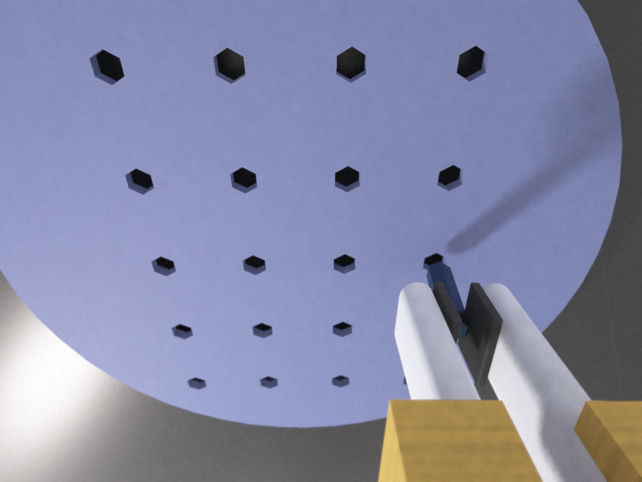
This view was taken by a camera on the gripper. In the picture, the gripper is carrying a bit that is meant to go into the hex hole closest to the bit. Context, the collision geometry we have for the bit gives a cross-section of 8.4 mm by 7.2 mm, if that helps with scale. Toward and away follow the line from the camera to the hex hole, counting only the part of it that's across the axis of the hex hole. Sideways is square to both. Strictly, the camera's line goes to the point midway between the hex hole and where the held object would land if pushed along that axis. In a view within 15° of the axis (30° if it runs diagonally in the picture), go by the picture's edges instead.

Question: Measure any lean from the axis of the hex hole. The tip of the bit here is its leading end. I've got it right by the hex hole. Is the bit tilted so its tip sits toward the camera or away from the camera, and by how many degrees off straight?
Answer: Tip away from the camera, 9°
